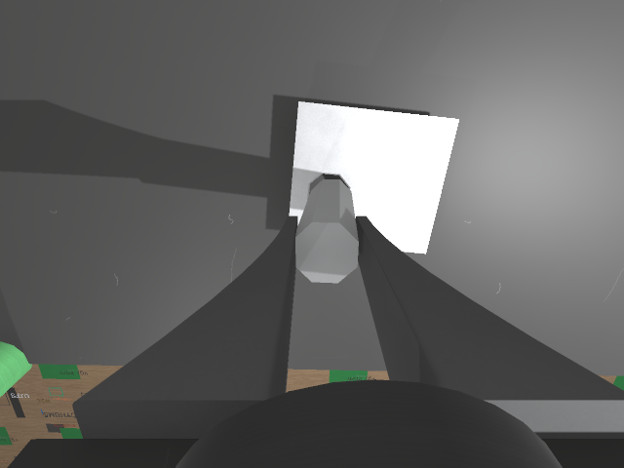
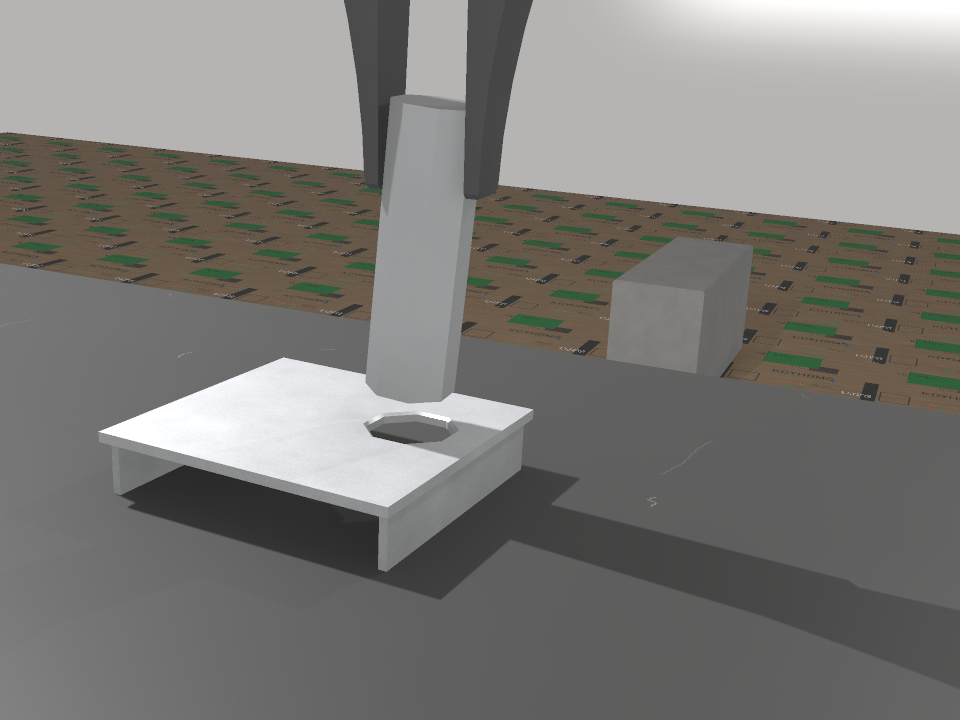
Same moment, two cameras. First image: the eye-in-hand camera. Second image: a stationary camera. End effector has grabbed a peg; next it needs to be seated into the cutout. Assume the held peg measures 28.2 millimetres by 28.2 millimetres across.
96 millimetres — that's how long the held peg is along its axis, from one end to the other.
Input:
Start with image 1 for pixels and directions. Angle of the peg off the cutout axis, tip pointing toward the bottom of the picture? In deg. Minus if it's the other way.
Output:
1

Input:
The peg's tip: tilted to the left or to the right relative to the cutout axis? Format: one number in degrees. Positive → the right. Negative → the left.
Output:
5

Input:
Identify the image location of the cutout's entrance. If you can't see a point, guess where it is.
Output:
(328, 193)

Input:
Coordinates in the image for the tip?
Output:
(331, 199)

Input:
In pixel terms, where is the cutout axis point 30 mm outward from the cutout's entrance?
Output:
(330, 205)

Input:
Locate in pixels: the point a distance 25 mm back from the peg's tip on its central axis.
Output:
(330, 208)

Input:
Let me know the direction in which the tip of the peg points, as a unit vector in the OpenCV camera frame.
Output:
[0.08, -0.33, 0.94]

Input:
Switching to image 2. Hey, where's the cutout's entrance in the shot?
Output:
(411, 426)

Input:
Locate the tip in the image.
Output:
(409, 386)

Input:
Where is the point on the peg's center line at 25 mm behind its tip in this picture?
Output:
(416, 317)

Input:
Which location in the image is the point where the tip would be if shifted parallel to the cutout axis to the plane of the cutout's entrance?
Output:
(408, 426)

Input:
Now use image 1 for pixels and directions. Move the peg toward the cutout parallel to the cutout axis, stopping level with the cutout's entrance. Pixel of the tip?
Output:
(330, 194)
